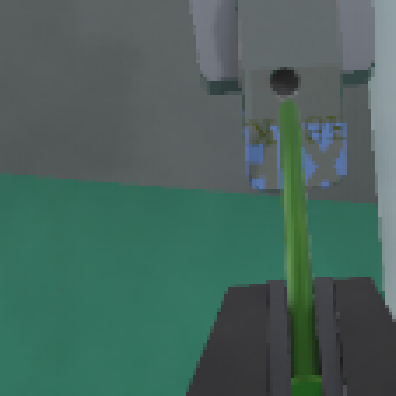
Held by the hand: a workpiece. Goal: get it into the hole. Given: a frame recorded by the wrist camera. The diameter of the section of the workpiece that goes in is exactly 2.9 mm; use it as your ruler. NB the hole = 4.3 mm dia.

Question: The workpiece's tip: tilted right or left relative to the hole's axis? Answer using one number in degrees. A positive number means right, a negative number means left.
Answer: +2

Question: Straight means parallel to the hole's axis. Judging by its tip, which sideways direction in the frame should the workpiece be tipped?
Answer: Left

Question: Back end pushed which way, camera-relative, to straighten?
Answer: Toward the camera.

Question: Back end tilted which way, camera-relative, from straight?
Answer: Away from the camera.

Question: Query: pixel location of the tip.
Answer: (287, 99)

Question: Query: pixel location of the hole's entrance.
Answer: (284, 83)

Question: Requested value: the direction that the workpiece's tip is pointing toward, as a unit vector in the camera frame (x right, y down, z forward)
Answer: [-0.07, -0.41, 0.91]

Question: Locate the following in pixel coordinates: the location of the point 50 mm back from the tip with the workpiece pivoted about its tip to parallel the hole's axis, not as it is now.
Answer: (314, 254)

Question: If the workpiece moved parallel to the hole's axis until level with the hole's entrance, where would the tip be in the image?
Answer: (283, 75)
